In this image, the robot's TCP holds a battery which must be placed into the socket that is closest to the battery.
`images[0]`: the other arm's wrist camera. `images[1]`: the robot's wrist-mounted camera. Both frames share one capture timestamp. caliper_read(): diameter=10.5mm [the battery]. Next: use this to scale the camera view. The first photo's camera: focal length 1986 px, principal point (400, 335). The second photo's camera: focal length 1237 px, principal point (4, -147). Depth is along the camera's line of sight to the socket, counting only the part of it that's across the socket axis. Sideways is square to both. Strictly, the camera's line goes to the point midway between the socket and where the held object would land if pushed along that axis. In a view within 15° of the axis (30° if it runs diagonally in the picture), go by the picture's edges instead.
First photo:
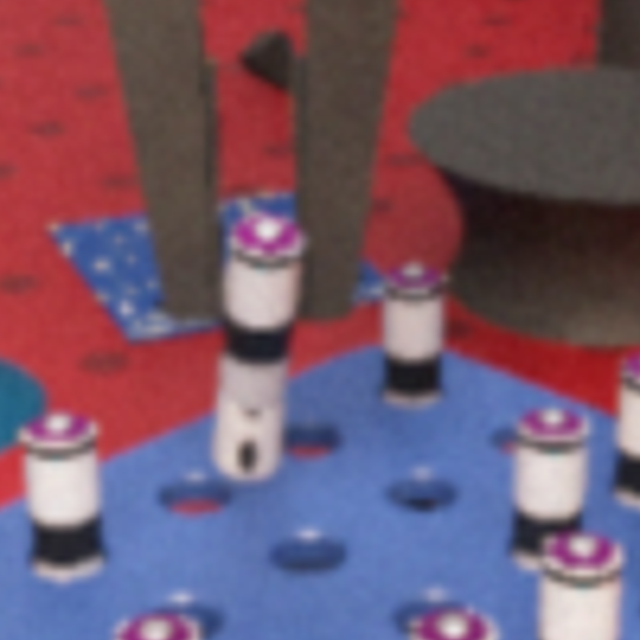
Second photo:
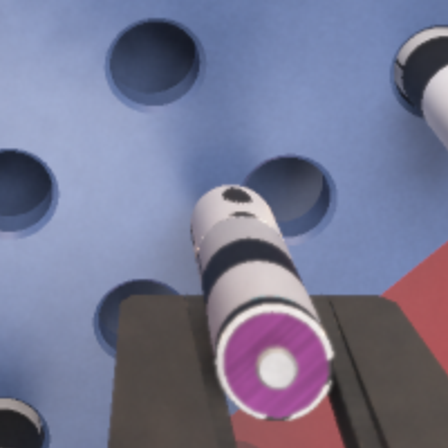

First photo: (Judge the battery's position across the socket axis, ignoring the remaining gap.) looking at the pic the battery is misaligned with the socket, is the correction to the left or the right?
to the left
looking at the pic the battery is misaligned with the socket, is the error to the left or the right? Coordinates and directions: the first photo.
to the right
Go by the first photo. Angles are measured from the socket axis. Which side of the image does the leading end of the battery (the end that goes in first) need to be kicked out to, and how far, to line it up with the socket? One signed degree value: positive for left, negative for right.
-5°
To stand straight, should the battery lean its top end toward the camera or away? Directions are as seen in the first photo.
away
